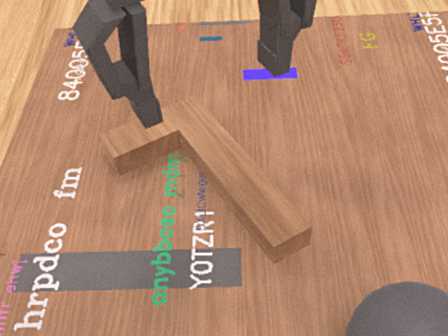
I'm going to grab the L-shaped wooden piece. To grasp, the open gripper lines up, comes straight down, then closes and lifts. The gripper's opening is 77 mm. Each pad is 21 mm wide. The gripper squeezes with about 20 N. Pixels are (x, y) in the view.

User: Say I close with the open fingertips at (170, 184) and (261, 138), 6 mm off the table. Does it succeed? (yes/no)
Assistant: yes
